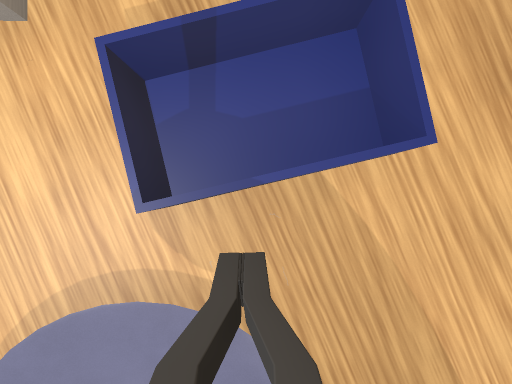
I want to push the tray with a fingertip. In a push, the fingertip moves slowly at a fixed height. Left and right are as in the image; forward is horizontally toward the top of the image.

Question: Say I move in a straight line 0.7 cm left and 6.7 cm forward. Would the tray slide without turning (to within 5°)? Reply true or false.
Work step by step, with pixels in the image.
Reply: The push goes from (243, 267) to (229, 130).
In the image, it goes mostly up.
The center of mass is at (263, 108). Projected to the push's height, it's at (263, 97).
The push's line passes left of the center of mass.
Pushing up, left of the center of mass, turns it clockwise.
Answer: false
